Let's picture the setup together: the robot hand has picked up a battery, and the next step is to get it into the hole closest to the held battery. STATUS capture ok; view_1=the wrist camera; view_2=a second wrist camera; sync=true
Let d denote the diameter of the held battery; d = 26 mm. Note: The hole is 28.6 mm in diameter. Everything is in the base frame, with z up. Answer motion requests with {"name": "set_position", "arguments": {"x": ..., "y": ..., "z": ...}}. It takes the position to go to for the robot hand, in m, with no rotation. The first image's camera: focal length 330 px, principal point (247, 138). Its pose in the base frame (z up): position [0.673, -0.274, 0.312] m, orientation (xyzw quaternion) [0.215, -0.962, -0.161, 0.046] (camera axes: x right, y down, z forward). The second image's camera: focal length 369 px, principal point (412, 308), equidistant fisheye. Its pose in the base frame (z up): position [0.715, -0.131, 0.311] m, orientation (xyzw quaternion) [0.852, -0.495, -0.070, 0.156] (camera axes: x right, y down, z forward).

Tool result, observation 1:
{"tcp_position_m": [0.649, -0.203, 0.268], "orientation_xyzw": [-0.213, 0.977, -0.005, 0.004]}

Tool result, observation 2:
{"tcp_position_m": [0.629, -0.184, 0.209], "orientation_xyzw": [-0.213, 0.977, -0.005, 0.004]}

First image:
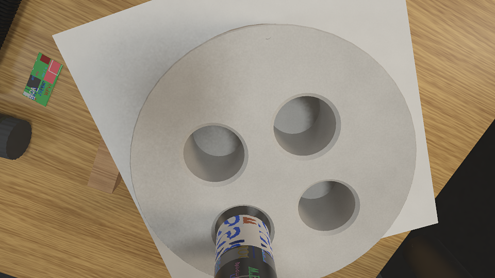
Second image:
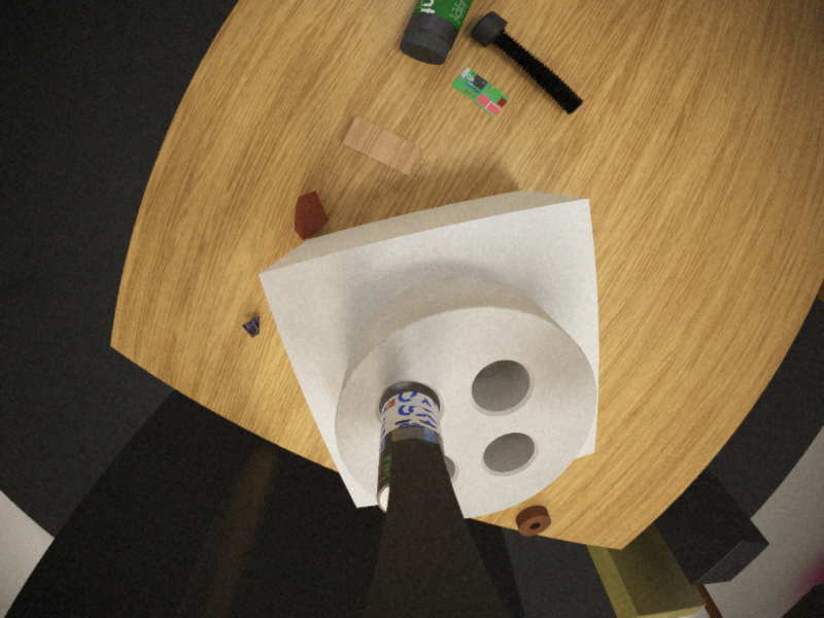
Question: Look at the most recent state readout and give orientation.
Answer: [-0.213, 0.977, -0.005, 0.004]
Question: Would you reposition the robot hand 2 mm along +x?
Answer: {"name": "set_position", "arguments": {"x": 0.631, "y": -0.184, "z": 0.209}}
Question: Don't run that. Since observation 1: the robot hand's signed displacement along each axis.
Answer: [-0.020, 0.019, -0.059]
